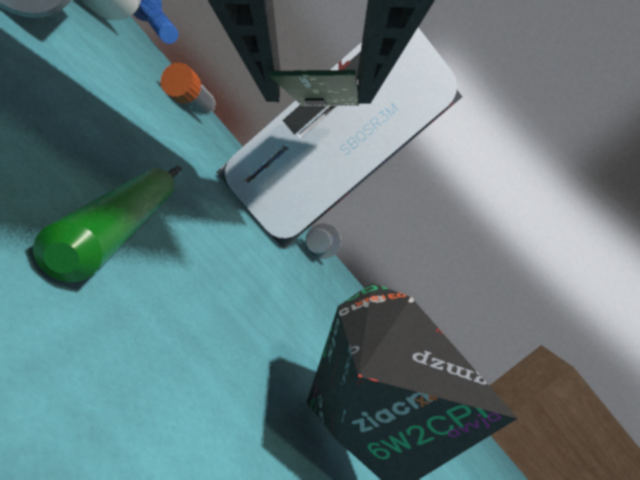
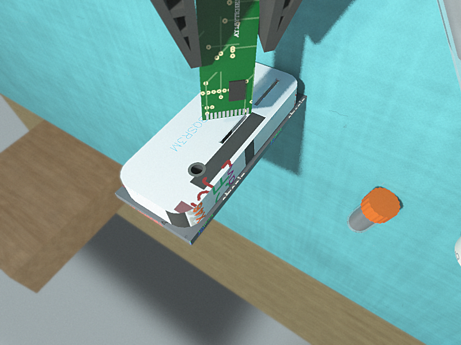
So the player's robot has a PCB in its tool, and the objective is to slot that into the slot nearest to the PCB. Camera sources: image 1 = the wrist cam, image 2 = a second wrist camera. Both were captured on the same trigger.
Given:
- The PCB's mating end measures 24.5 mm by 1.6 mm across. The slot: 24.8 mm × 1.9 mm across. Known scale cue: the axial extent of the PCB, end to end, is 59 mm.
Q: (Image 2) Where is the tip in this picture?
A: (226, 116)
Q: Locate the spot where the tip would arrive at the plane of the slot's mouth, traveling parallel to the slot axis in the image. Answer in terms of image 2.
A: (229, 133)
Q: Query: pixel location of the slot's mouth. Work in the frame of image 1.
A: (320, 117)
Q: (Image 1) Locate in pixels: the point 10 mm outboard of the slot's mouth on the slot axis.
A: (320, 113)
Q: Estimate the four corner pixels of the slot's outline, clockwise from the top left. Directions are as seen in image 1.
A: (298, 133), (340, 97), (342, 100), (301, 137)
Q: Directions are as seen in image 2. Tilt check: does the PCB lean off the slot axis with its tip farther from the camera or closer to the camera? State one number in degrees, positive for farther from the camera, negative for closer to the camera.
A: -4
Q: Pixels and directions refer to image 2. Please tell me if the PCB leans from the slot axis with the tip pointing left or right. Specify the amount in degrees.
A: 6° left
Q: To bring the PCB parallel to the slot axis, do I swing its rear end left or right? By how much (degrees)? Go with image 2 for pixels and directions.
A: 6° left
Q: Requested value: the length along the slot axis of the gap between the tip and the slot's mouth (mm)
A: 12.3
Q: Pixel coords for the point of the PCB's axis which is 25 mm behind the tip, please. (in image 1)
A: (324, 93)
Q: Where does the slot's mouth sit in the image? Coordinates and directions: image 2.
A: (234, 127)
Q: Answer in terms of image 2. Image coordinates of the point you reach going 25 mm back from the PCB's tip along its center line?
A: (227, 71)
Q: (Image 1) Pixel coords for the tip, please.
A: (330, 104)
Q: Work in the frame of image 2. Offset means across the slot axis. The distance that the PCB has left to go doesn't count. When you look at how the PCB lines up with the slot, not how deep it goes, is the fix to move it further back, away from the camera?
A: Yes
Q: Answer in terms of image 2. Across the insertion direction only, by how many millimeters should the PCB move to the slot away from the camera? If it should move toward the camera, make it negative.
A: +4.0 mm
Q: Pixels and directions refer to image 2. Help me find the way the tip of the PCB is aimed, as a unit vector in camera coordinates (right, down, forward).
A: [-0.02, 0.66, 0.75]
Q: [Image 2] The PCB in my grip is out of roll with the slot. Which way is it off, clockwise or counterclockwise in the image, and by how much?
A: Clockwise, by 41°.
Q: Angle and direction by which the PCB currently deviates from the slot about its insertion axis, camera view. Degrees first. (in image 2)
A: 41° clockwise
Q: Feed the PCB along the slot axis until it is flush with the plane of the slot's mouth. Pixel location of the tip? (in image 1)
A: (329, 109)
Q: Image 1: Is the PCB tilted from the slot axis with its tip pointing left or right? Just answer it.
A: right
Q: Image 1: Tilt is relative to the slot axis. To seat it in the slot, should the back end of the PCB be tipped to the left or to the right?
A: right
